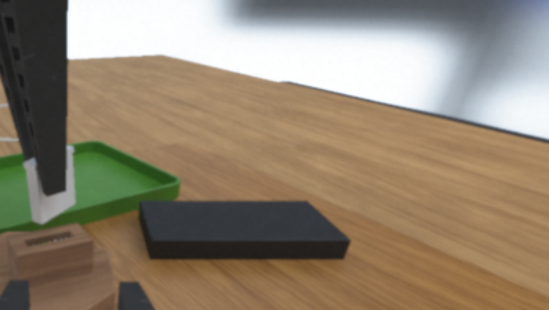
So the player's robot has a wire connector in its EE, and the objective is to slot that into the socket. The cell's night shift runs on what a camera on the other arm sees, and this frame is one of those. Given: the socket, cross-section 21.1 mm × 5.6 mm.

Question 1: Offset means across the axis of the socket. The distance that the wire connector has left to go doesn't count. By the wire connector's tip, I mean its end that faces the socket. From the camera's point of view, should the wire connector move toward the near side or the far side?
Toward the far side.

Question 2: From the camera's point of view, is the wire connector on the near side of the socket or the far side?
The near side.

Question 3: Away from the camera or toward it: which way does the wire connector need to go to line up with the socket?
away

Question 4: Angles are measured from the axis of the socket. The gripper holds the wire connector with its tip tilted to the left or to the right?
The tip is tilted to the right.

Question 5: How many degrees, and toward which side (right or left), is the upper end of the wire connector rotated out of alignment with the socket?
3° to the left

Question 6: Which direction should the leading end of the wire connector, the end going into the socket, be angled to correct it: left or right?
left

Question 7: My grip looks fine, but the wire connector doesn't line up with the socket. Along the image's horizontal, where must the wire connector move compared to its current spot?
To the left of it.

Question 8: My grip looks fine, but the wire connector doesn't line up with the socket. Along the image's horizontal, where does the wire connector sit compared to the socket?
To the right of it.

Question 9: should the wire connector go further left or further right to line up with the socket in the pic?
further left

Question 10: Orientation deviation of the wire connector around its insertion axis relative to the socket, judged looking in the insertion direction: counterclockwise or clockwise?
counterclockwise

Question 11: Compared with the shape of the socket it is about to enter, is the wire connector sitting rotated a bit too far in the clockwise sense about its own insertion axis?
No

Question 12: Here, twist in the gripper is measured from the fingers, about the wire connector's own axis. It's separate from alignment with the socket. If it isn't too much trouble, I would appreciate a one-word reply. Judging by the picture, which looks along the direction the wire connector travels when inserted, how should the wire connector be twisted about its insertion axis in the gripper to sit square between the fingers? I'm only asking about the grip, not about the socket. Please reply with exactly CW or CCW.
CW

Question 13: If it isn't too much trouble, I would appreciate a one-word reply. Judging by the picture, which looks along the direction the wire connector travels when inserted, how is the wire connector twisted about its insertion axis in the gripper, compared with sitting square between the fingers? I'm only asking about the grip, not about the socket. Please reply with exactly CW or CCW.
CCW
